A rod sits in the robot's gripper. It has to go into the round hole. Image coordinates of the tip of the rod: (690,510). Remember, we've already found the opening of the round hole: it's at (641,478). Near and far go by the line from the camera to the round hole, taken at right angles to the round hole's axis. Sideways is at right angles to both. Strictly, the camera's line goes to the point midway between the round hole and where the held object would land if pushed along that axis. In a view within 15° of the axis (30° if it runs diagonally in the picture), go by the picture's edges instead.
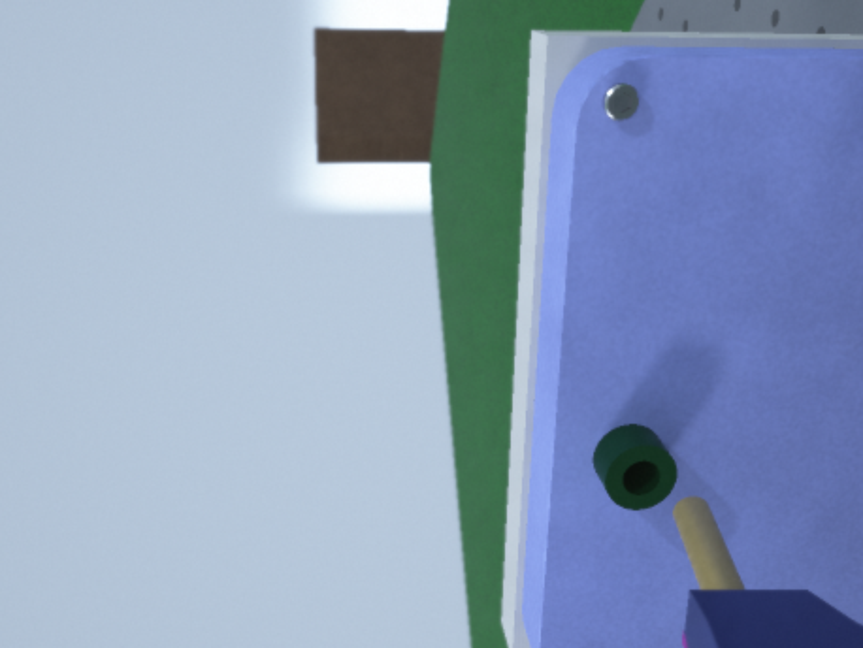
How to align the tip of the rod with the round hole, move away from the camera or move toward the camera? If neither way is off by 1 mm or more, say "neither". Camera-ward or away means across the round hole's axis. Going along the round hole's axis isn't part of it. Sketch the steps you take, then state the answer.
Leading end at (690,510), round hole at (641,478)
Gap along the axis ≈ 13.5 mm
Pushed straight in, it lands at (655,457)
Its miss has a component of 10.7 px toward the camera
Scale that way ≈ 6.25 px/mm
Offset = 10.7 / 6.25 = 1.7 mm
Answer: away
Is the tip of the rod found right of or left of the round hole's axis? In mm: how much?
right, 3.1 mm
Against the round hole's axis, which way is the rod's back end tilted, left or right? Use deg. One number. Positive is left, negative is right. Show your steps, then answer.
Leading end at (690,510)
10 mm back along its center line: (711,562)
If it were straight, that would be at (722,557)
The difference has a component of 11.5 px left
At about 9.0 px/mm, that's 11.5 / 9.0 = 1.3 mm
Its back end leans asin(1.3 / 10) = 7° that way, so its leading end points right
Answer: +7
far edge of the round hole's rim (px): (650,491)
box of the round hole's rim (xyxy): [622, 461, 660, 495]
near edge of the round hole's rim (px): (632,464)
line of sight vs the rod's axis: 37 deg
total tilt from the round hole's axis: 7 deg
